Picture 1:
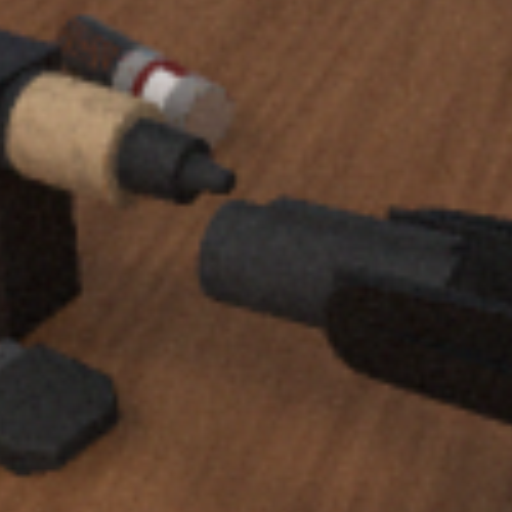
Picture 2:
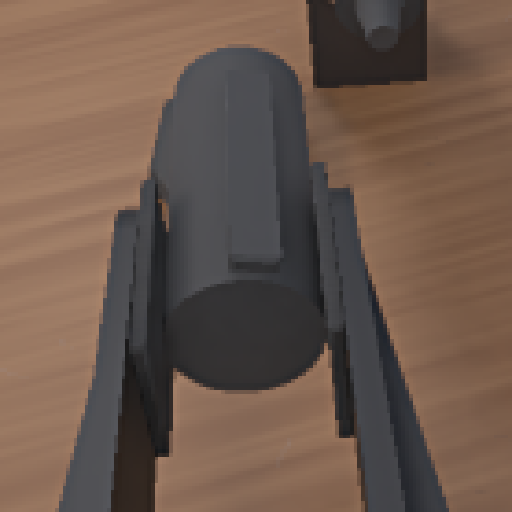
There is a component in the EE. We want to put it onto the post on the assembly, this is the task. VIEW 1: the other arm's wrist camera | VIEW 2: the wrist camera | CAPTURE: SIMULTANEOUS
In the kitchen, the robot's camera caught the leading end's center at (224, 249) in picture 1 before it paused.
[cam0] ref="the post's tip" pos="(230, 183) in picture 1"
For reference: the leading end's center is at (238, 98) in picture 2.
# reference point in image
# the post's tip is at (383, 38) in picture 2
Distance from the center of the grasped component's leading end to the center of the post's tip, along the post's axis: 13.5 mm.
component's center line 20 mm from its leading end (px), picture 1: (321, 274)
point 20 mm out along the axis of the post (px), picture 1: (317, 210)
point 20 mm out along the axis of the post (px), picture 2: (395, 122)
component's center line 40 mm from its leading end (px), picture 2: (244, 298)
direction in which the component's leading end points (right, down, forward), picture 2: [-0.07, -0.58, 0.81]
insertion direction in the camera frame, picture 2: [-0.03, -0.63, 0.78]
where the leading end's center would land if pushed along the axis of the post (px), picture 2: (239, 42)
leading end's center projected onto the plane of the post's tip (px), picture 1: (163, 229)

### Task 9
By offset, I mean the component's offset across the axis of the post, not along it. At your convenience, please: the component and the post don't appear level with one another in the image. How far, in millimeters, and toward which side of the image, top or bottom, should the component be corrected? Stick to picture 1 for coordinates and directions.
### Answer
Toward the top, 12.2 mm

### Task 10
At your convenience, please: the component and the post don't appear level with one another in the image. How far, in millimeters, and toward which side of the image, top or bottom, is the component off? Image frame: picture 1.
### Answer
Toward the bottom, 12.2 mm

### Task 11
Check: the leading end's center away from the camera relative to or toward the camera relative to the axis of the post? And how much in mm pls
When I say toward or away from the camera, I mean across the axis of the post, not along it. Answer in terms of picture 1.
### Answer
toward, 18.9 mm
